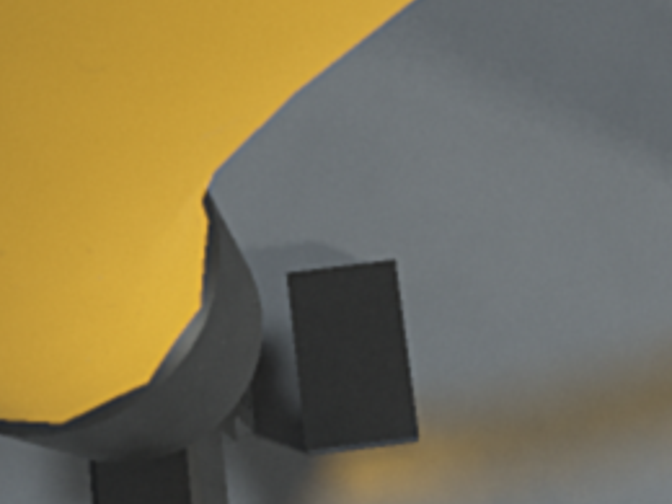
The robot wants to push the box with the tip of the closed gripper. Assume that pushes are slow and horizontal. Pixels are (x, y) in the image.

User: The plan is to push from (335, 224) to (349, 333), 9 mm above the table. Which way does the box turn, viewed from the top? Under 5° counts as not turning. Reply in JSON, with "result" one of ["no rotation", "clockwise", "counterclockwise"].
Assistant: {"result": "no rotation"}
